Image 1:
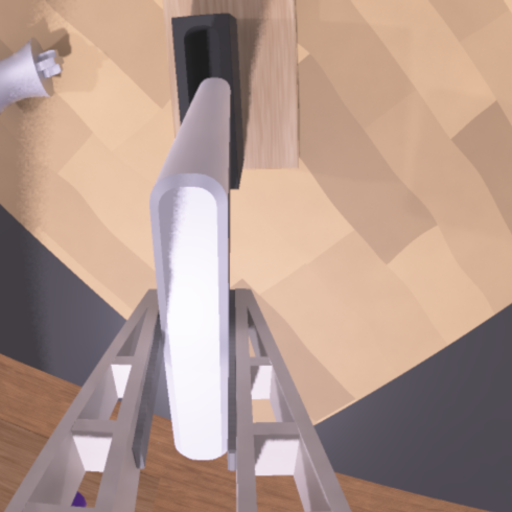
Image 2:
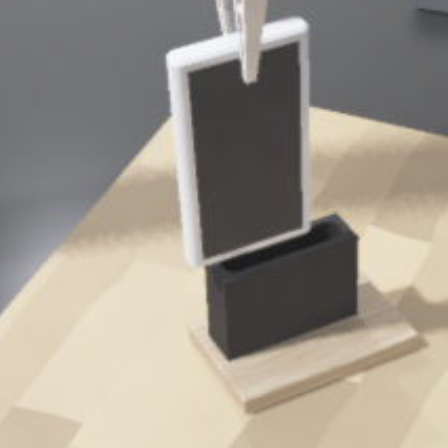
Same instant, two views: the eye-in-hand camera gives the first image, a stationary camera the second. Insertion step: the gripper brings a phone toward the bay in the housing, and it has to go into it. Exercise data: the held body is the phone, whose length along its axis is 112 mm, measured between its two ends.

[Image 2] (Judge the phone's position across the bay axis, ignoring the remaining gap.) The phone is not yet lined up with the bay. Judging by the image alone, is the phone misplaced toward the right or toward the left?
Toward the left
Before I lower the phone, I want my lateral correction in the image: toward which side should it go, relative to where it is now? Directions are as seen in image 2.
The right.
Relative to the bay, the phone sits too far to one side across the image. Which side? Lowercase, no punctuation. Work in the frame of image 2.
left
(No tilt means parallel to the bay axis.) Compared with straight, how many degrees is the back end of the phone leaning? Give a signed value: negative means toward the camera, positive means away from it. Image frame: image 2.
-4°
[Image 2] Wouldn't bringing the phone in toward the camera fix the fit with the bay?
No
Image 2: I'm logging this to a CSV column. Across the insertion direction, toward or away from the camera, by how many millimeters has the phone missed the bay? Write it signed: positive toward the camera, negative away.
11.3
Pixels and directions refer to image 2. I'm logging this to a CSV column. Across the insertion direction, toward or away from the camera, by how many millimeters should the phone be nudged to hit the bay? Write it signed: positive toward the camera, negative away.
-11.3
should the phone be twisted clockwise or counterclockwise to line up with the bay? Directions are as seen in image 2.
counterclockwise
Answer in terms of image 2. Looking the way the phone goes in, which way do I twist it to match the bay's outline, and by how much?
Counterclockwise, 3°
